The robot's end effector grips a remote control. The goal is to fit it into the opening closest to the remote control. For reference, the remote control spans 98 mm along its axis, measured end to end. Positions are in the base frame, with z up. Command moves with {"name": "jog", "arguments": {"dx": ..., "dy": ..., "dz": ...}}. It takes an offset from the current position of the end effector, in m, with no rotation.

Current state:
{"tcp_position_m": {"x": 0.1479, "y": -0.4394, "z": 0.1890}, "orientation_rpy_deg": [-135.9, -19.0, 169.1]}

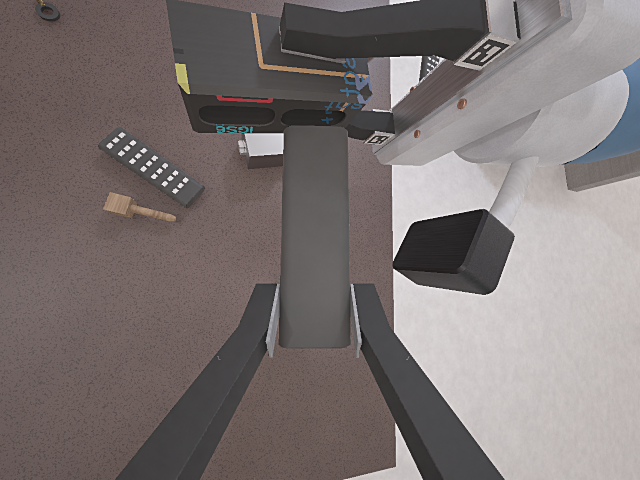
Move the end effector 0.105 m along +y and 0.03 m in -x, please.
{"name": "jog", "arguments": {"dx": -0.0300, "dy": 0.1050, "dz": 0.0000}}
